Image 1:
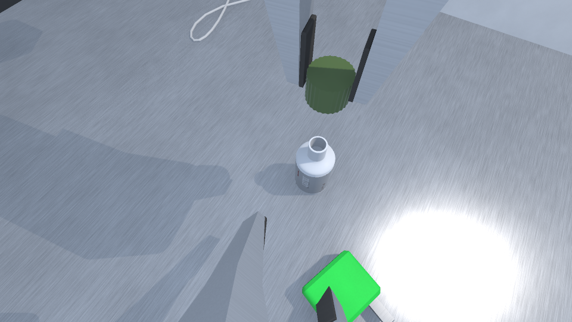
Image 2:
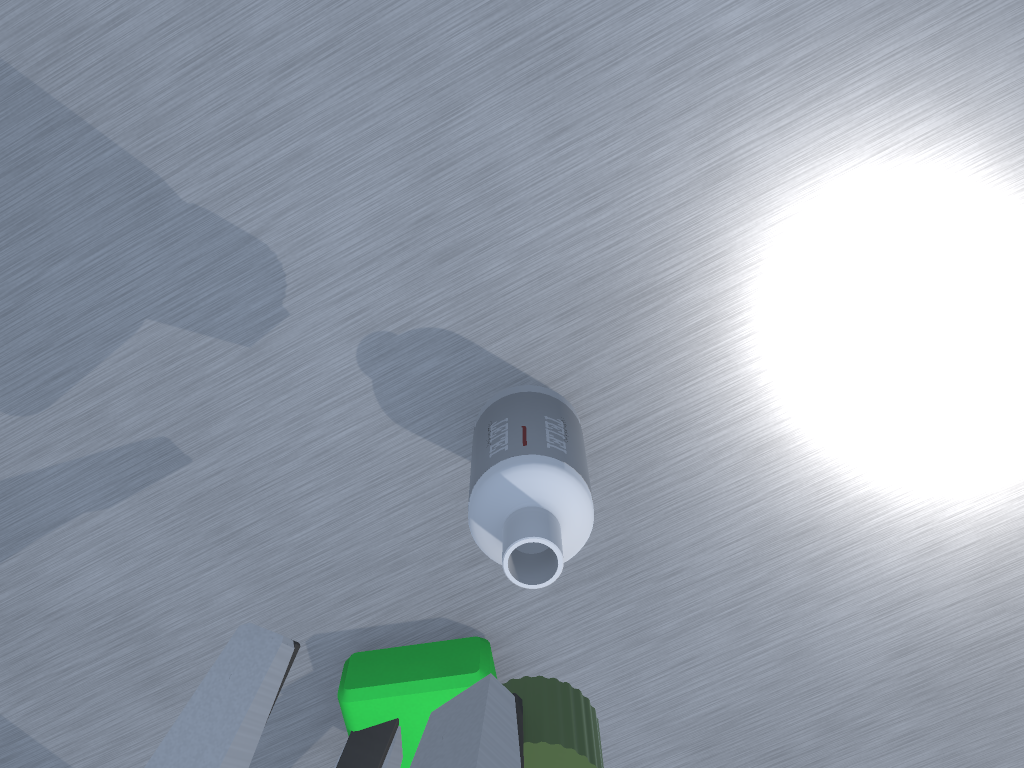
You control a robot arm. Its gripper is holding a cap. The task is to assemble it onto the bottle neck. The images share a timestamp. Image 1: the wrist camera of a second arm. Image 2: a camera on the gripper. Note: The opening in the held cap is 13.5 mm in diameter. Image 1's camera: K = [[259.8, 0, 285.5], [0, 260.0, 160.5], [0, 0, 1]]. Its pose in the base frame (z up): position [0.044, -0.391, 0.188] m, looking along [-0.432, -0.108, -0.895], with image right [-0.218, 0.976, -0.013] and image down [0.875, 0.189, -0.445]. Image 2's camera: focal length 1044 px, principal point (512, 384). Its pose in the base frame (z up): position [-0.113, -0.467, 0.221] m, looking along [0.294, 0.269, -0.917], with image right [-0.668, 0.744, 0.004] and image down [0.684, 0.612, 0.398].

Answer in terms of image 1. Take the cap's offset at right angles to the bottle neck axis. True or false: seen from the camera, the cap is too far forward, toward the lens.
True

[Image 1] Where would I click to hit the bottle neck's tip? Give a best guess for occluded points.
(318, 144)

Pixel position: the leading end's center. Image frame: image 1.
(326, 96)

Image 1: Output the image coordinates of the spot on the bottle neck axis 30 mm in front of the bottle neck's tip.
(324, 113)

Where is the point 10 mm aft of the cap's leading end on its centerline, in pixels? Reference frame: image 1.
(329, 79)

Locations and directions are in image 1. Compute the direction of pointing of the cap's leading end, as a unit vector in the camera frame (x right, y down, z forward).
[0.01, 0.45, 0.90]

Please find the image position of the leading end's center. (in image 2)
(534, 727)

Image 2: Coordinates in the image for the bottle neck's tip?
(533, 563)

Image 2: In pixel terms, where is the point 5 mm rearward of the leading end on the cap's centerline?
(534, 751)

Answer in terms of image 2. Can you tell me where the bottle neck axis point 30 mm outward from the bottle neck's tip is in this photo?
(537, 667)

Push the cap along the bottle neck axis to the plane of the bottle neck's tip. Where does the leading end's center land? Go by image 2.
(528, 566)

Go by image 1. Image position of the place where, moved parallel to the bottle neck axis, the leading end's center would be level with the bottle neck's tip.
(317, 145)
